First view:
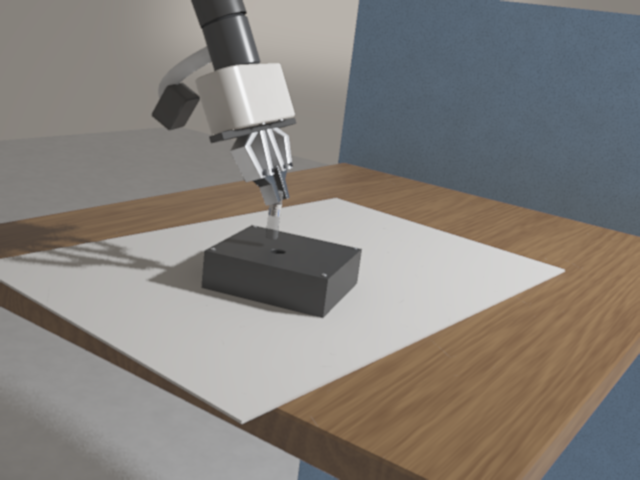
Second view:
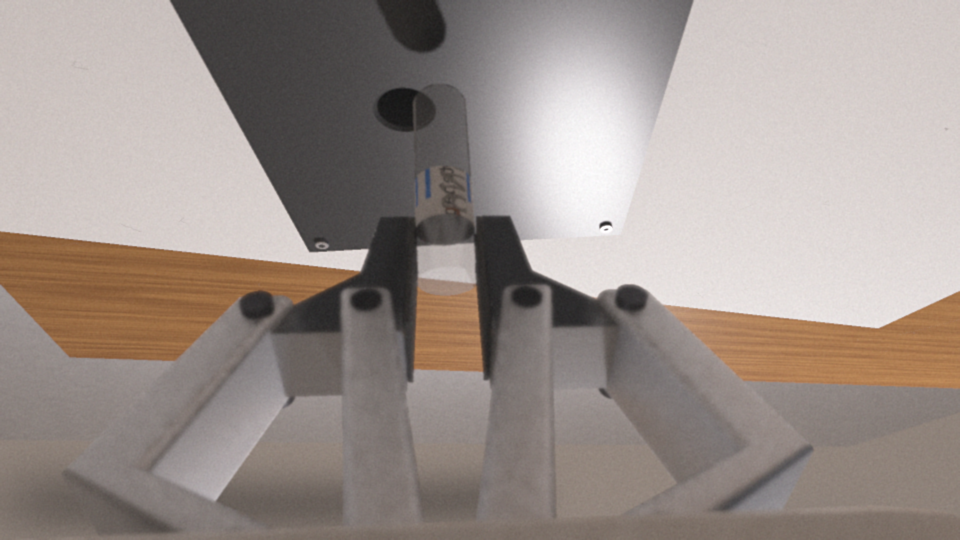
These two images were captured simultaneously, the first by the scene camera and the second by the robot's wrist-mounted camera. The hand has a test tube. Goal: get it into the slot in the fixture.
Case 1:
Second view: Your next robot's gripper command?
Move the test tube 7.6 mm left and 11.7 mm farther from the camera. Then slide it straight in.
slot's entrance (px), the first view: [277, 251]
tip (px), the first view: [271, 237]
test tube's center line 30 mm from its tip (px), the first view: [275, 205]
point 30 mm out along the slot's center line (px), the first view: [281, 218]
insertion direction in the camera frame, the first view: [-0.12, 0.95, 0.29]
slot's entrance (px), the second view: [404, 110]
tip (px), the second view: [439, 100]
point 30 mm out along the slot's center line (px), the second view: [402, 220]
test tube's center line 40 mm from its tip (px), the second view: [447, 269]
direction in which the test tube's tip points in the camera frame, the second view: [-0.06, -0.88, 0.47]
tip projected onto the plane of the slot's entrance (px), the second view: [438, 72]
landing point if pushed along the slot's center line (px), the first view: [270, 246]
